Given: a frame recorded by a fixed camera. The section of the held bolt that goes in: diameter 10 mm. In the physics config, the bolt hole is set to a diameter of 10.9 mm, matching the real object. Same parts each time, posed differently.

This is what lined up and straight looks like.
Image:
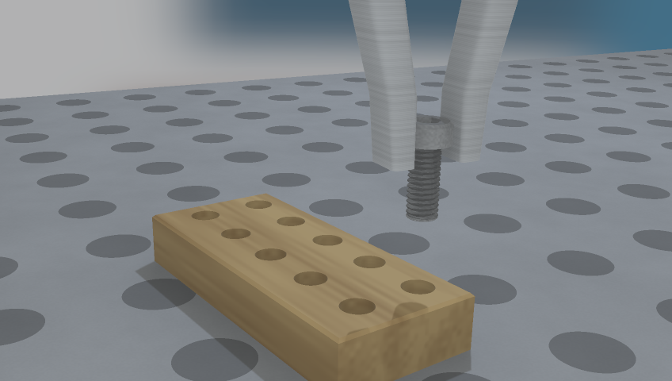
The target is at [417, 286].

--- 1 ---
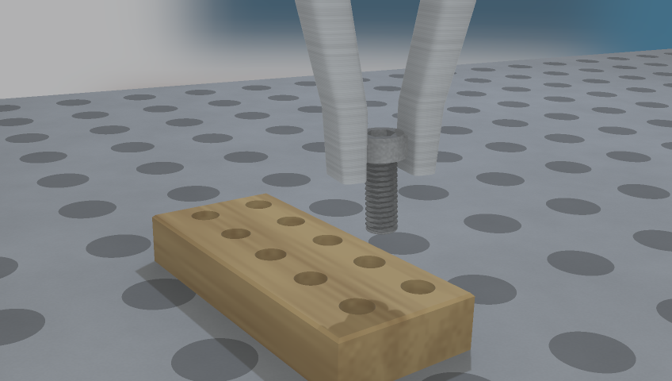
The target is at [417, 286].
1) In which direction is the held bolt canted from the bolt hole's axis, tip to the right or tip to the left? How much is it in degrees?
right, 2.6 degrees

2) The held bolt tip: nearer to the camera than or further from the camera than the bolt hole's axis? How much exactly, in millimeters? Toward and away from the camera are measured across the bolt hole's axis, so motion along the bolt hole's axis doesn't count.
nearer, 2.4 mm

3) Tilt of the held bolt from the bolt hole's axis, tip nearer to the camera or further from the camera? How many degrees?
further, 1.5 degrees
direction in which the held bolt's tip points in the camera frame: [0.03, 0.95, 0.32]
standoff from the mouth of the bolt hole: 19.4 mm
